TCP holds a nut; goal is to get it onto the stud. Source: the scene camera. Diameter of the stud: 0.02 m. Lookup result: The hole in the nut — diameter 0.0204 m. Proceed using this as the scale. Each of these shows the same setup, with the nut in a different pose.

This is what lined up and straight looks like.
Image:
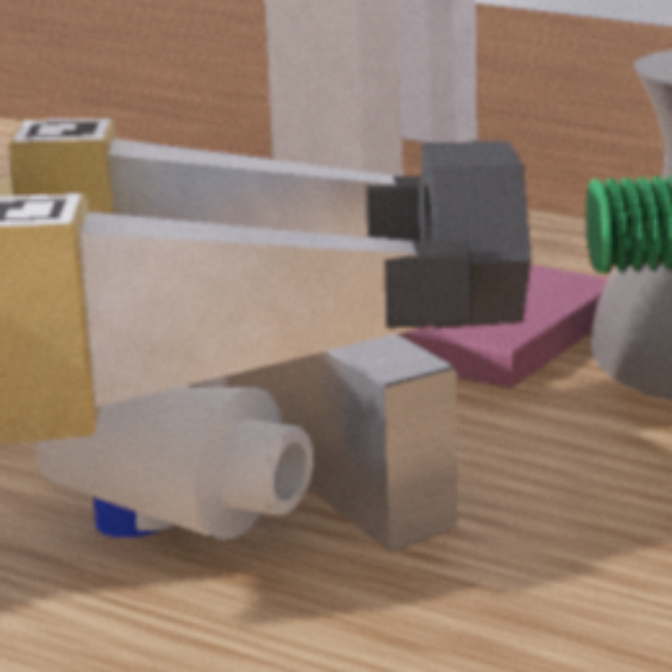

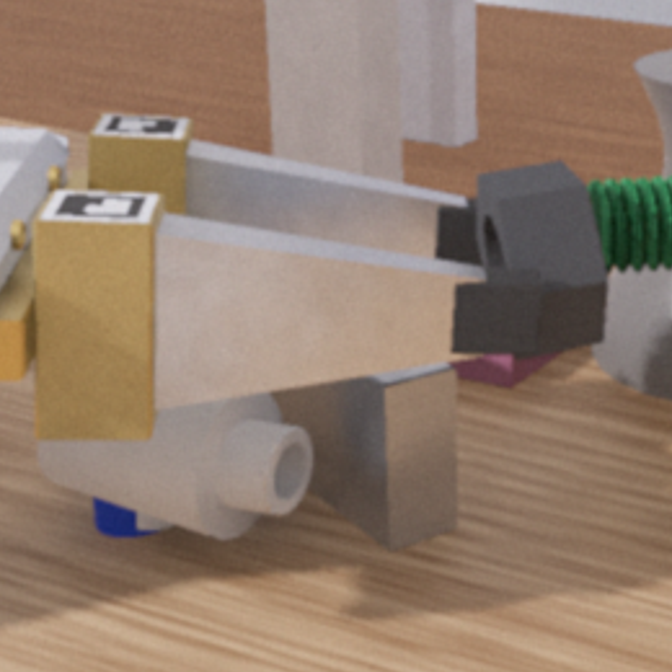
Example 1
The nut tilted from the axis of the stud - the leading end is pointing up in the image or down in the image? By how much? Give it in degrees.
up, 7.6 degrees

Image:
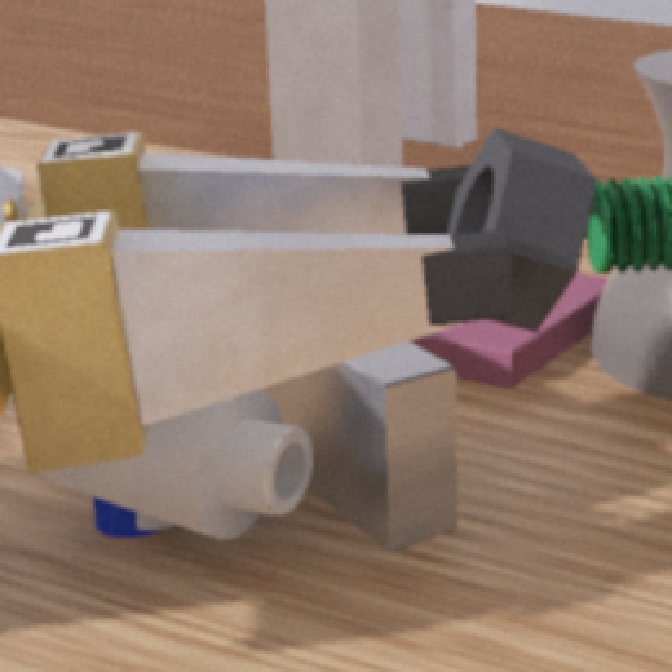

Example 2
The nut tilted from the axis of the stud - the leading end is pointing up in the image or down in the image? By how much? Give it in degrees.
down, 18.6 degrees

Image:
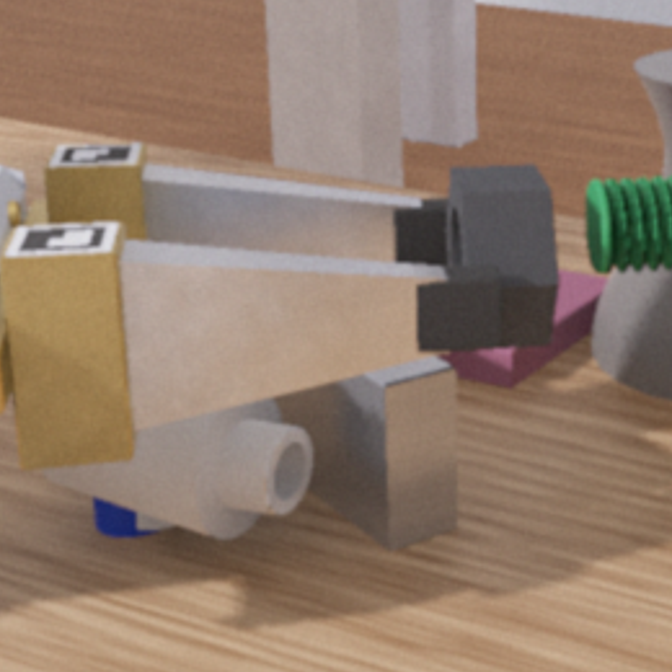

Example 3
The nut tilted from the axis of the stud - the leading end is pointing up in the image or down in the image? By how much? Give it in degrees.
0.0 degrees

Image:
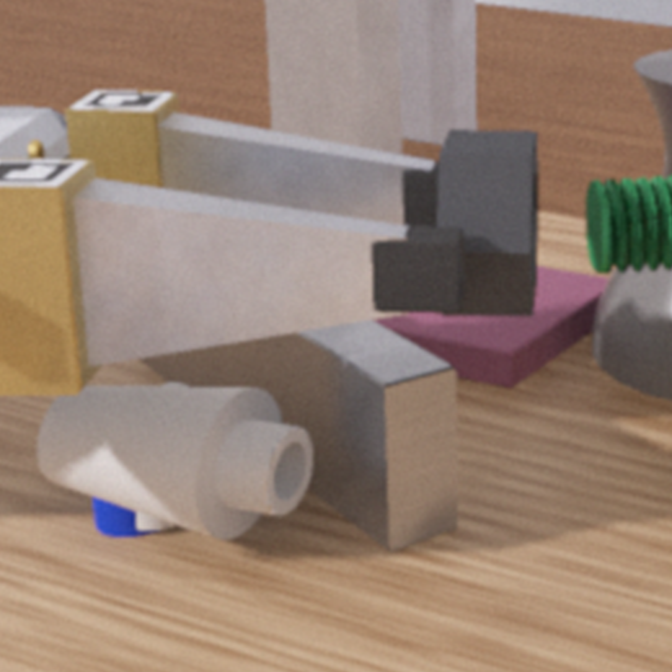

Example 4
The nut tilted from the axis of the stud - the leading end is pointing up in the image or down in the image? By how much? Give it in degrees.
down, 3.5 degrees

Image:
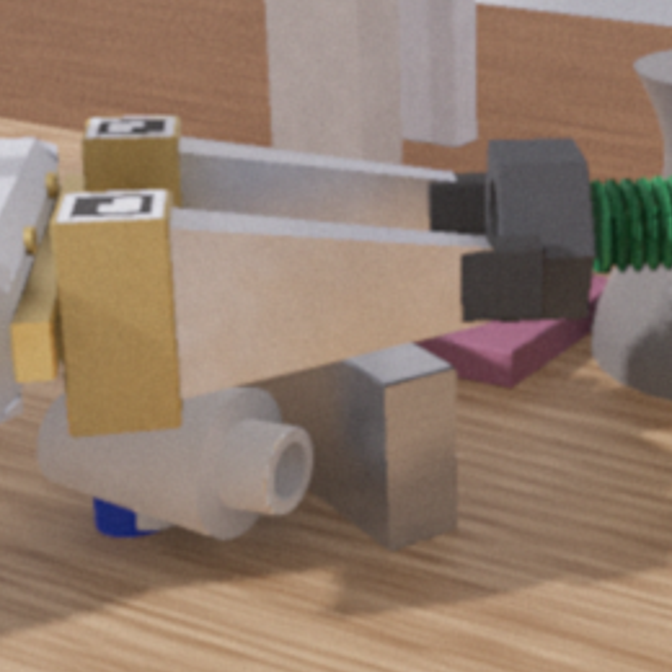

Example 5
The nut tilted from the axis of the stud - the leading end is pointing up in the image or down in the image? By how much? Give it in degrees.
down, 0.1 degrees

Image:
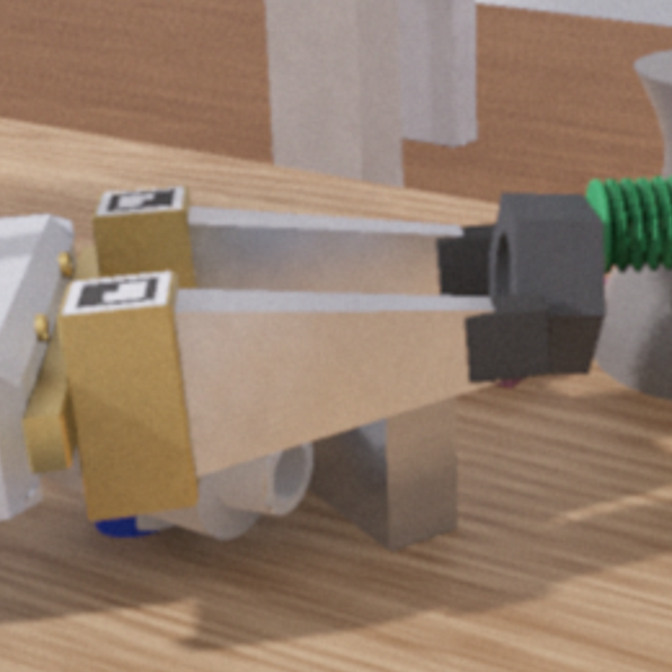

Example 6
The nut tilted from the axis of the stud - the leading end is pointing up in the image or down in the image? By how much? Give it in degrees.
down, 3.9 degrees

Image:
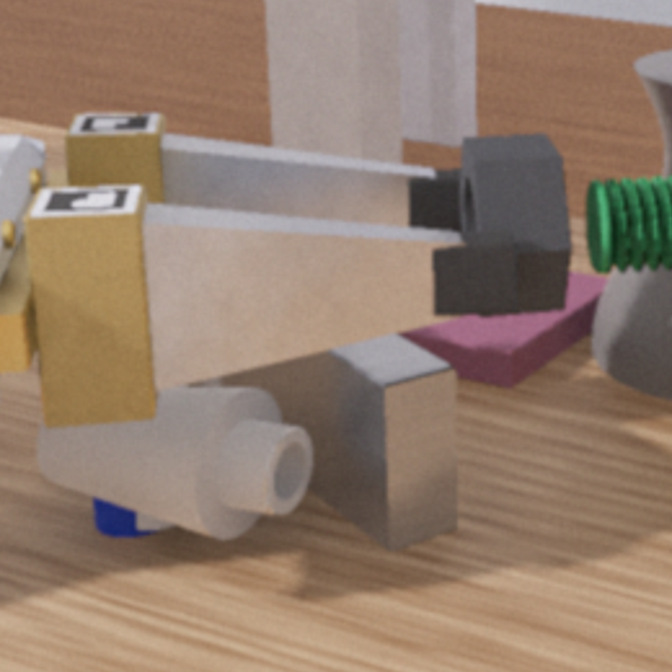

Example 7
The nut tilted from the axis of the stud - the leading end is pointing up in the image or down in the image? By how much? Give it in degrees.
up, 1.3 degrees
